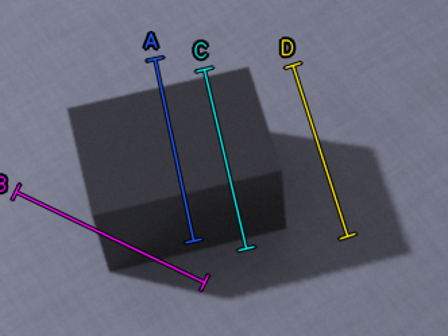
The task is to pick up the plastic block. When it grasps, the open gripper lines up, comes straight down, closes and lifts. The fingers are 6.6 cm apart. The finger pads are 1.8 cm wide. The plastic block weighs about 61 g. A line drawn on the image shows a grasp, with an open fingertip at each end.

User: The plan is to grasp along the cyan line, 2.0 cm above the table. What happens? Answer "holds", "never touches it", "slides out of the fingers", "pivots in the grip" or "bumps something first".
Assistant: holds
